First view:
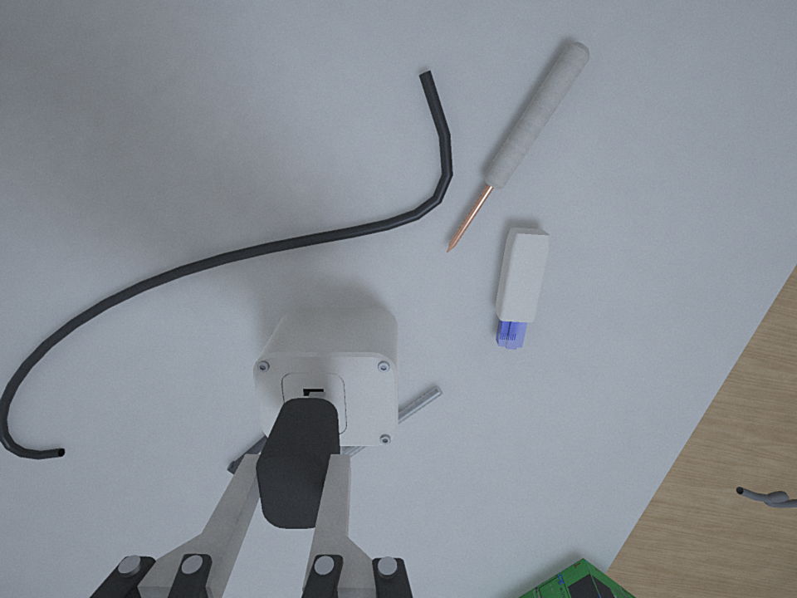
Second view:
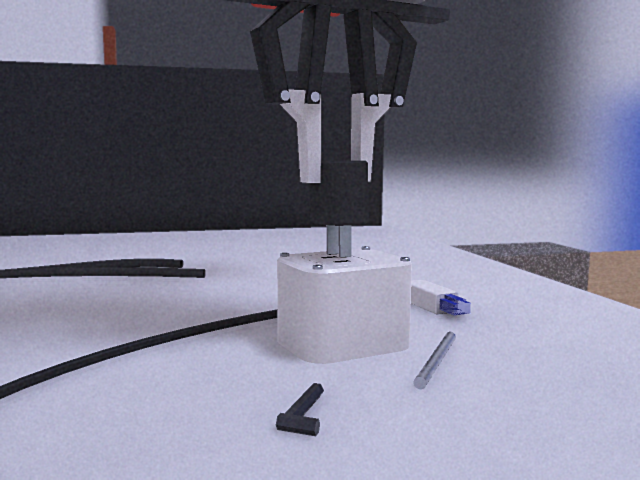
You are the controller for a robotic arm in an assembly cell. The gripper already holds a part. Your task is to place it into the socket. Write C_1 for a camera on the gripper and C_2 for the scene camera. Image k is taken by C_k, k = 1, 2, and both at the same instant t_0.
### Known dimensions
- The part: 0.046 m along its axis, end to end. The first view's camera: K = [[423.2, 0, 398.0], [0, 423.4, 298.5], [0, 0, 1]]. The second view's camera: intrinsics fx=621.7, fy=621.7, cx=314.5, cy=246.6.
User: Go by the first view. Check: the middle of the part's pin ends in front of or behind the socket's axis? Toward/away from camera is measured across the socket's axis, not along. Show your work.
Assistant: The first view: tip at (319, 406), socket at (314, 405)
The second view: tip at (338, 255), socket at (335, 259)
Let g be the gap along the axis, d the offset away from the first view's camera, and s the offset to the right in the first view
s ≈ 1.9 mm
In the first view it looks 0.1 mm out along the axis: 0.63 g + 0.78 d - 0.01 s = 0.1
In the second view it looks 1.7 mm out along the axis: 0.98 g - 0.17 d + 0.03 s = 1.7
Solving: g = 1.5 mm, d = -1.1 mm
=> In front

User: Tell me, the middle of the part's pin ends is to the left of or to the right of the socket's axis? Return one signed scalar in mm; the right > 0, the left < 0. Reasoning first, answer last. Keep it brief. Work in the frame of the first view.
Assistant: Tip at (319, 406), socket at (314, 405)
Gap along the axis ≈ 1.5 mm
Pushed straight in, it lands at (319, 404)
Its miss has a component of 4.6 px to the right
Scale that way ≈ 2.42 px/mm
Offset = 4.6 / 2.42 = 1.9 mm
=> 1.9

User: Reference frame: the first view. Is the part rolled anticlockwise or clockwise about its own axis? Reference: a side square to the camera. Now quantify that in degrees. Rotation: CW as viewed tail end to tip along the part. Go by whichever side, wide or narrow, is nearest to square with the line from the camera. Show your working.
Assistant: Across its tip, its midline runs from (311, 406) to (326, 406)
Square to the camera, that would run from (311, 404) to (326, 408)
So it's rolled about 18° anticlockwise
=> 18° anticlockwise

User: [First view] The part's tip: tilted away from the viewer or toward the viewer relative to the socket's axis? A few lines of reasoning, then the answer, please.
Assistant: If it were straight, the part would be seen about 39° from end-on
It's seen about 36° from end-on
Its tail end leans 39 - 36 = 3° toward the viewer, so its tip points away from the viewer
=> Away
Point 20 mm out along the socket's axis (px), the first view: (304, 438)
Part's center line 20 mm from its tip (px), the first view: (309, 438)
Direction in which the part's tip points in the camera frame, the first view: [0.01, -0.35, 0.94]
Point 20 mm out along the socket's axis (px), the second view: (335, 218)
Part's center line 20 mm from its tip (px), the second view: (338, 215)
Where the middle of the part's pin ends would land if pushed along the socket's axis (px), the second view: (338, 258)
